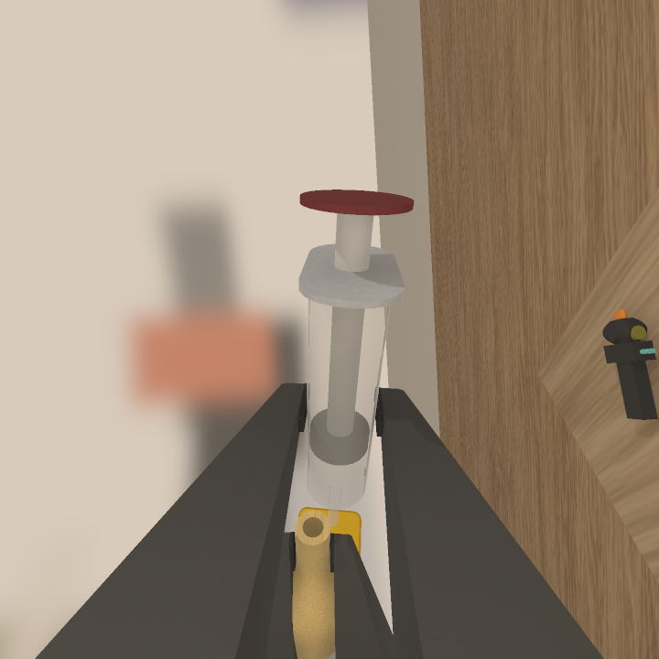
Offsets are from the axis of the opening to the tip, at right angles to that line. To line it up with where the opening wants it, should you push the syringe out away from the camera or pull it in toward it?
Push out

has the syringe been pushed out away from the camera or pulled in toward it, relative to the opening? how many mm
pulled in toward the camera, 2.8 mm

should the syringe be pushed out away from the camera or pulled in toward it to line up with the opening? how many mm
pushed out away from the camera, 2.8 mm

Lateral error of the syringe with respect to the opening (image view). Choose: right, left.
Right

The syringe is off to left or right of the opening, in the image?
Right

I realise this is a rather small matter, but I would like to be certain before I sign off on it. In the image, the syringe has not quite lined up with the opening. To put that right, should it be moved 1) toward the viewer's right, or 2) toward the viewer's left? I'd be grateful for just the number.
2
